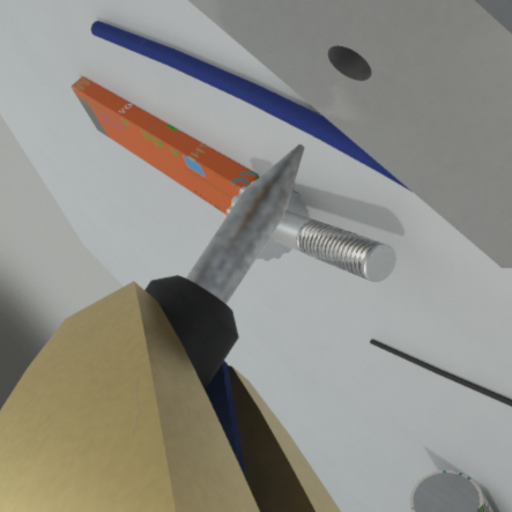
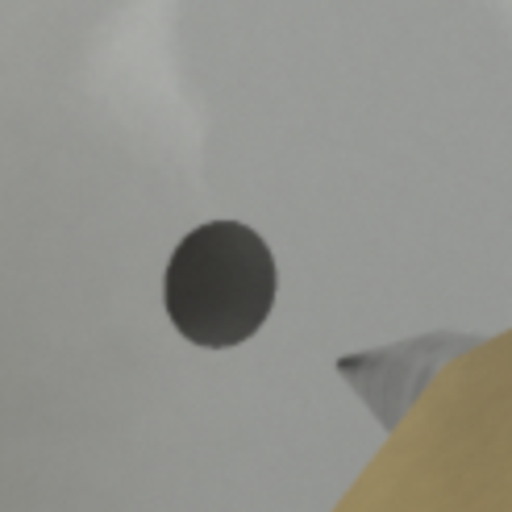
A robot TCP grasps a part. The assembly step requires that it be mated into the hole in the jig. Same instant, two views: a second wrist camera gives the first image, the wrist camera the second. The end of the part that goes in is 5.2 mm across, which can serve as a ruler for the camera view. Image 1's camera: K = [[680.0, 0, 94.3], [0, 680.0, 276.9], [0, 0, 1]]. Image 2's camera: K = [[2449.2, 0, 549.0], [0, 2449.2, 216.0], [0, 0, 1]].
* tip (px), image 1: (301, 146)
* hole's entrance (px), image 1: (349, 63)
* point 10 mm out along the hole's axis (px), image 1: (297, 131)
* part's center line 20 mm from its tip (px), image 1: (202, 296)
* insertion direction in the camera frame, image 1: [0.61, -0.79, 0.05]
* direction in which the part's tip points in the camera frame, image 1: [0.56, -0.83, 0.06]
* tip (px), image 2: (344, 365)
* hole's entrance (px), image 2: (221, 284)
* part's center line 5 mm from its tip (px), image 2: (408, 385)
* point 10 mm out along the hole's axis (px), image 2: (346, 312)
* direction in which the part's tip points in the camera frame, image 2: [-0.56, -0.10, 0.82]
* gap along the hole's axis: 11.7 mm
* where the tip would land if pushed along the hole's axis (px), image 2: (196, 328)
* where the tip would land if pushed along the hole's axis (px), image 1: (364, 64)

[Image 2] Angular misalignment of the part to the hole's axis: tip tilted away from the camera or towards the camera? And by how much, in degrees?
away, 4°

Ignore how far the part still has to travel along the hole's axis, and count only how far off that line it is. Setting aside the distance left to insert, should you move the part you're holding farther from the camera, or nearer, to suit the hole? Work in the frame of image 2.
Farther

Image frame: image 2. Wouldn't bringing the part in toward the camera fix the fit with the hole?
No

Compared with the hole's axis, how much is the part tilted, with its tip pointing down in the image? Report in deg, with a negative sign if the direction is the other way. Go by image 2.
-1
